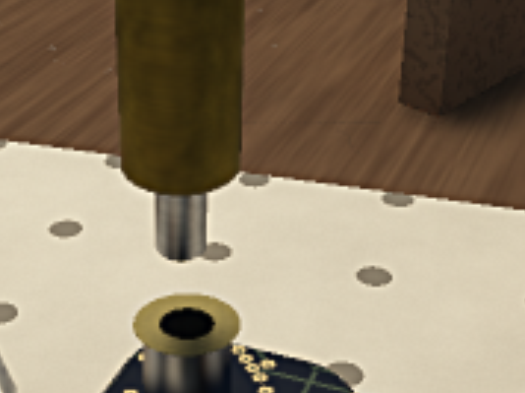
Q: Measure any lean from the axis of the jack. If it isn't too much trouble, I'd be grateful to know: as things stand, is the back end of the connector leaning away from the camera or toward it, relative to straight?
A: Toward
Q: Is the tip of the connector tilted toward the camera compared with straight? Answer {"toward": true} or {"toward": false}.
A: {"toward": false}
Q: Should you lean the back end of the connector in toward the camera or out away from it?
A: away
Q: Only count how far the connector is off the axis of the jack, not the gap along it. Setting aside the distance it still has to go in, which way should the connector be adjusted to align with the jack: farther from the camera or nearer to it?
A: Farther
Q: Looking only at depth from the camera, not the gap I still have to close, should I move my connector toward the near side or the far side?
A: Toward the far side.
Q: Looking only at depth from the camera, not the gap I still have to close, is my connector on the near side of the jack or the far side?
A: It's on the near side.
